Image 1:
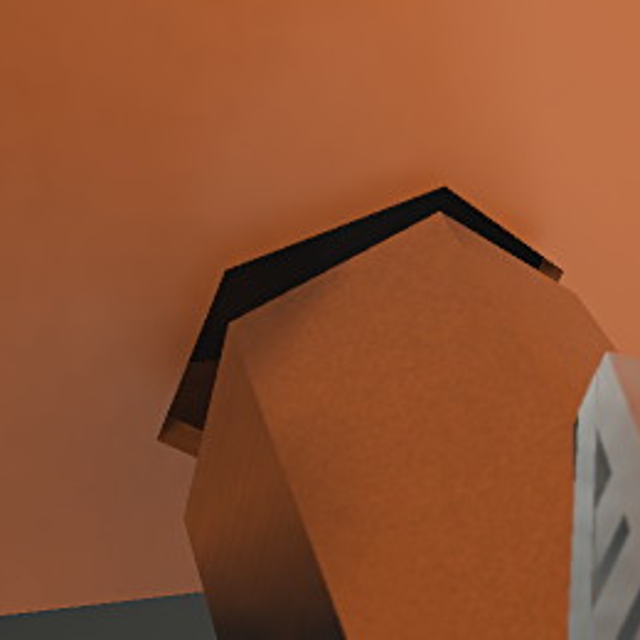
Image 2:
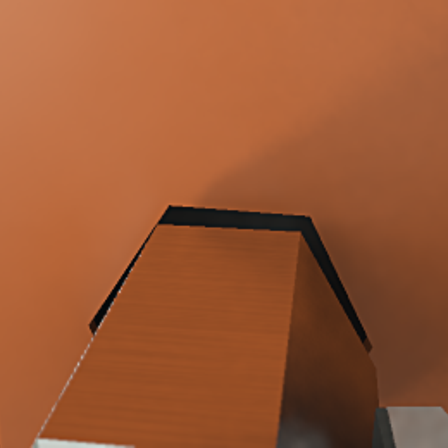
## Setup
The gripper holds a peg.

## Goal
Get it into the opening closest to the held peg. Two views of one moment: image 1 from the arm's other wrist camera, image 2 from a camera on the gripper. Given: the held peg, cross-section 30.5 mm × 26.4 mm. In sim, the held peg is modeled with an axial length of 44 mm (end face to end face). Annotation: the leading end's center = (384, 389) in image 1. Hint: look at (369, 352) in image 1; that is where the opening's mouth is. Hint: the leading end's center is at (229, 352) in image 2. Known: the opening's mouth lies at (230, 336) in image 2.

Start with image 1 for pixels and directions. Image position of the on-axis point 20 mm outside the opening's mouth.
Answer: (458, 606)
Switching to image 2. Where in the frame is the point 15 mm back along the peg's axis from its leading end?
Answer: (211, 428)
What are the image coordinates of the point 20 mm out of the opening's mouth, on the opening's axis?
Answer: (240, 439)
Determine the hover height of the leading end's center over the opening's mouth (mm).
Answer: 3.6 mm
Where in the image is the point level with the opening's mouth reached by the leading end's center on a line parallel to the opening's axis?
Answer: (228, 336)
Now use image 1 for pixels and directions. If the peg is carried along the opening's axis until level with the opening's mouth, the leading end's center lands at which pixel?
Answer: (370, 349)
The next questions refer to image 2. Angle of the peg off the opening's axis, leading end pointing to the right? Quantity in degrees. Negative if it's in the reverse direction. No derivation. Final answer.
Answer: +9
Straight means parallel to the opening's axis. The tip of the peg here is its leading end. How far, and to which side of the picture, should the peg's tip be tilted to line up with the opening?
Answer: 9° to the left
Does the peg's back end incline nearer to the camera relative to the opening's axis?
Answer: Yes
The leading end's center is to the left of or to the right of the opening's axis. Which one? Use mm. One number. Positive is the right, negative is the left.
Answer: -0.3
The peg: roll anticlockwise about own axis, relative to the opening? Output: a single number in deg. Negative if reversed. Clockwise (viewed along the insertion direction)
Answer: +4
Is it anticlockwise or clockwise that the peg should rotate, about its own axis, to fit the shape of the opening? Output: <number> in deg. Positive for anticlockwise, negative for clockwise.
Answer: -4
